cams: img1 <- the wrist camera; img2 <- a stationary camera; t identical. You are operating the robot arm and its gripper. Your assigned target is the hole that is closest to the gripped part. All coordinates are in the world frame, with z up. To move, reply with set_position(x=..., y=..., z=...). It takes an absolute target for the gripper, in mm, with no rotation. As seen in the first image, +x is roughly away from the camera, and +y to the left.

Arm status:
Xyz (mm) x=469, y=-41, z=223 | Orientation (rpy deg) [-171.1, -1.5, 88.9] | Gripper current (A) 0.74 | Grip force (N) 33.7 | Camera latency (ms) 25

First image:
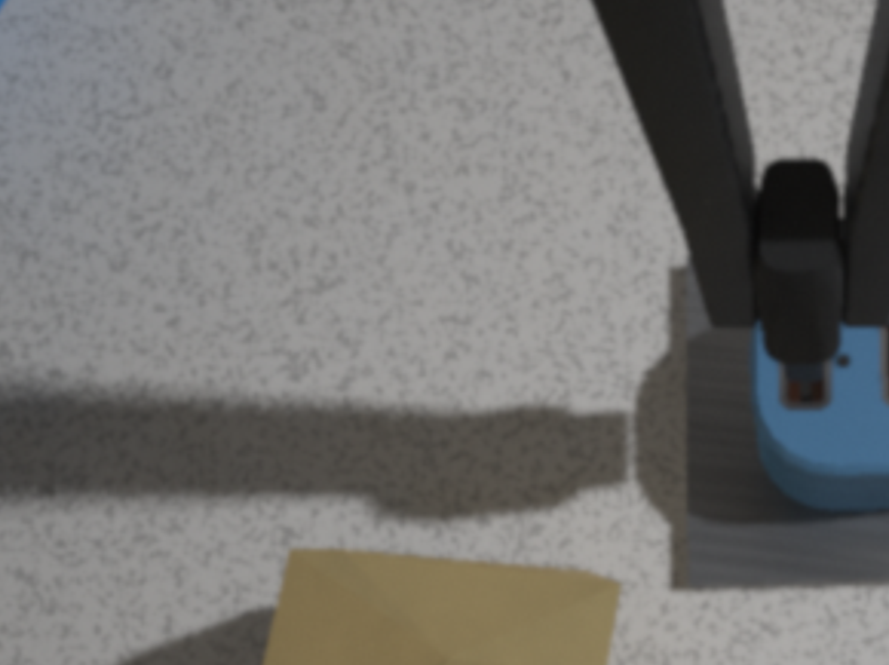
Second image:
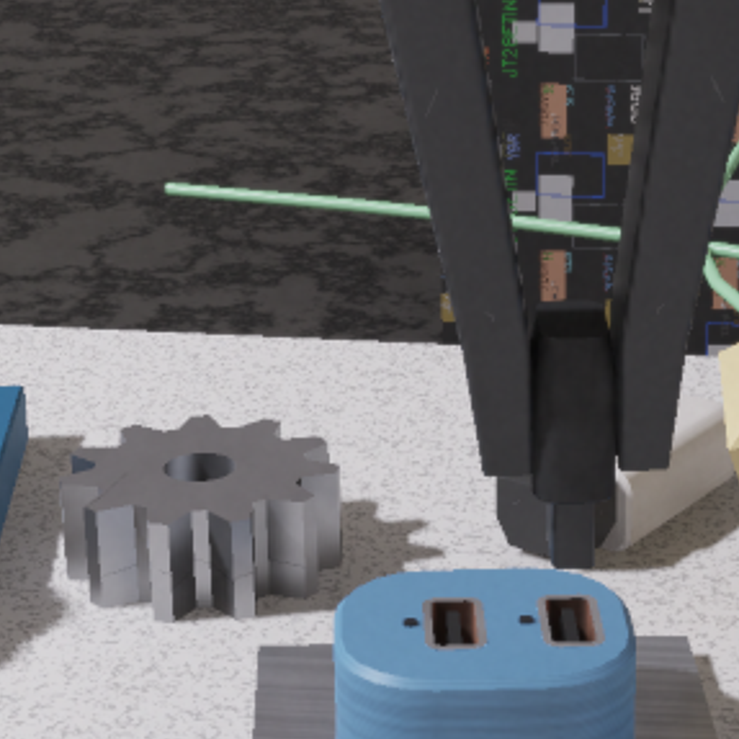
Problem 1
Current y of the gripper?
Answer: -41 mm
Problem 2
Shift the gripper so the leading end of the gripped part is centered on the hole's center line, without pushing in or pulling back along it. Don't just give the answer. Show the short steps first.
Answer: Now at x=469, y=-41, z=223
Move by x=1, y=0, z=0
x: 469 + 1 = 470
y: -41 + 0 = -41
z: 223 + 0 = 223
Answer: set_position(x=470, y=-41, z=223)
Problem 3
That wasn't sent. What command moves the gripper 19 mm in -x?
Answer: set_position(x=450, y=-41, z=223)
